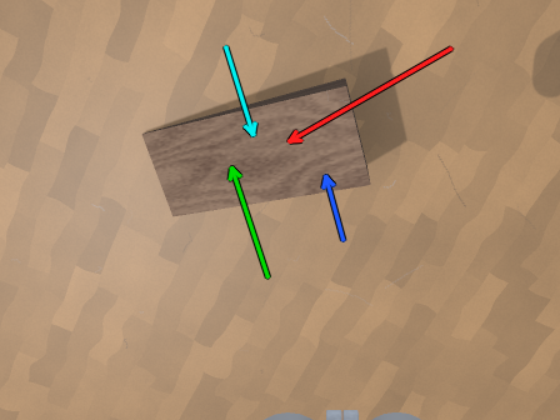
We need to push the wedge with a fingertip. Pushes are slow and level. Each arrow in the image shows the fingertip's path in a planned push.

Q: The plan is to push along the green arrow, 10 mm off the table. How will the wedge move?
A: It slides, and turns clockwise by about 30° (seen from above).
